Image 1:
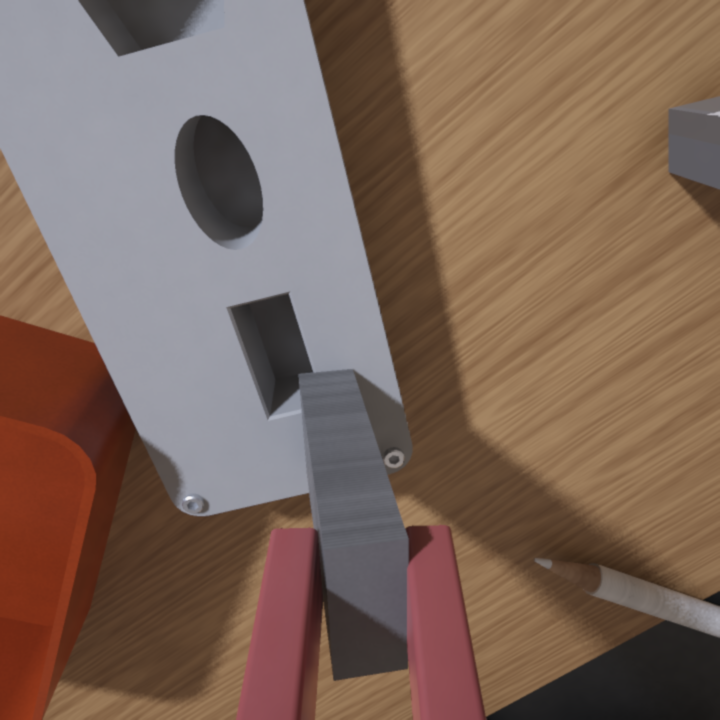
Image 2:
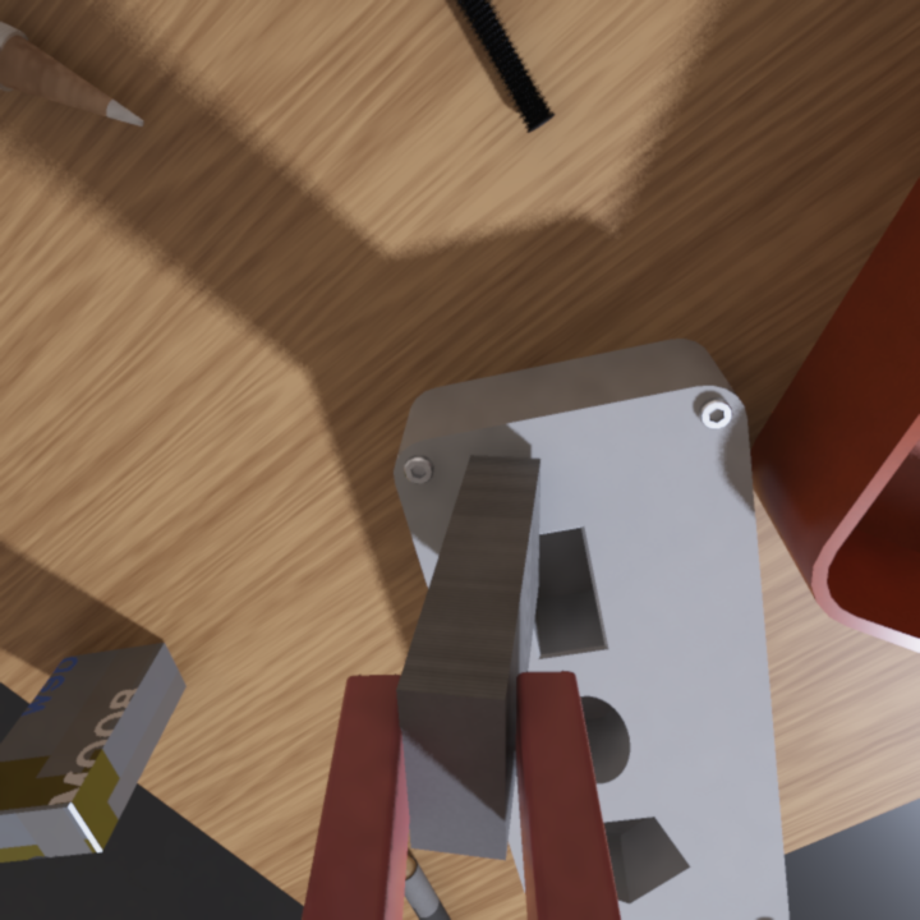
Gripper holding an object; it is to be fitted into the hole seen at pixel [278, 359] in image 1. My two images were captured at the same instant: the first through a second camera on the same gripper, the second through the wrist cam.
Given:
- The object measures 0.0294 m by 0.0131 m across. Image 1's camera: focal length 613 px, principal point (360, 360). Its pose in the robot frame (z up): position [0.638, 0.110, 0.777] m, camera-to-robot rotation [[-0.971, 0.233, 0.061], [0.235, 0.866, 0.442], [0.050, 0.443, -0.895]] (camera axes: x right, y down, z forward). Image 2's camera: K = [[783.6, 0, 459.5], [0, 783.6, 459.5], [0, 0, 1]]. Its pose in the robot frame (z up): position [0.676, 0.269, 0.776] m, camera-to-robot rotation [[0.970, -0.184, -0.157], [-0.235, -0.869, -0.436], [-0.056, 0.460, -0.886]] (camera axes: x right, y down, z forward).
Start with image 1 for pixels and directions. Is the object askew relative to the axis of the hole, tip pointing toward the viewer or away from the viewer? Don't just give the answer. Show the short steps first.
Tip at (328, 423)
50 mm back along its center line: (359, 567)
If it were straight, that would be at (330, 573)
The difference has a component of 5.9 px toward the viewer
At about 4.19 px/mm, that's 5.9 / 4.19 = 1.4 mm
Its tail end leans asin(1.4 / 50) = 2° that way, so its tip points away from the viewer
Answer: Away
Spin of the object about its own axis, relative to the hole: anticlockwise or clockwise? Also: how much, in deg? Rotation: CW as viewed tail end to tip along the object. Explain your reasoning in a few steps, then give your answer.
Across its tip, its midline runs from (302, 426) to (354, 420)
Matched to the hole, that would run from (303, 430) to (353, 416)
So it's rolled about 12° clockwise
Answer: Clockwise, 12°
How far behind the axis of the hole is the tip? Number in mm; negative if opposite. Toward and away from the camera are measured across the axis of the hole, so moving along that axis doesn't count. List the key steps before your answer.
Image 1: tip at (328, 423), hole at (278, 359)
Image 2: tip at (505, 523), hole at (559, 596)
Let g be the gap along the axis, d the offset away from image 1's camera, and s the offset to the right in image 1
s ≈ 13.2 mm
In image 1 it looks 14.1 mm out along the axis: 0.45 g + 0.89 d - 0.09 s = 14.1
In image 2 it looks -14.6 mm out along the axis: 0.61 g - 0.77 d - 0.18 s = -14.6
Solving: g = 1.0 mm, d = 16.7 mm
Answer: +16.7
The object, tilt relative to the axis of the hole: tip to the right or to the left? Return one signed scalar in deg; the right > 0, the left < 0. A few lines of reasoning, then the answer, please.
Tip at (328, 423)
50 mm back along its center line: (359, 567)
If it were straight, that would be at (330, 573)
The difference has a component of 28.4 px to the right
At about 5.59 px/mm, that's 28.4 / 5.59 = 5.1 mm
Its tail end leans asin(5.1 / 50) = 6° that way, so its tip points to the left
Answer: -6
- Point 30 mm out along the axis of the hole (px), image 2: (570, 703)
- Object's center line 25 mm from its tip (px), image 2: (489, 604)
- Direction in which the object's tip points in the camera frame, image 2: [0.16, -0.47, 0.87]
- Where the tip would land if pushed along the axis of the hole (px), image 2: (505, 520)
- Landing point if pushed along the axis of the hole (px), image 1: (328, 421)
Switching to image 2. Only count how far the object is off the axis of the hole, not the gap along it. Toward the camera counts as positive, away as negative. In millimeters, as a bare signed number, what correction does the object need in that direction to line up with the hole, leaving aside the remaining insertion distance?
-18.7
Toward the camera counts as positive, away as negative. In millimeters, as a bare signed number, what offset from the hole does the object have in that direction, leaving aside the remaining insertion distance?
18.7
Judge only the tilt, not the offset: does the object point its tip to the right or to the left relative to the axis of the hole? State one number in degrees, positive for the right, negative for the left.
+6
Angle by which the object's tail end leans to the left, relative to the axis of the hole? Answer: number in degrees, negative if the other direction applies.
+6
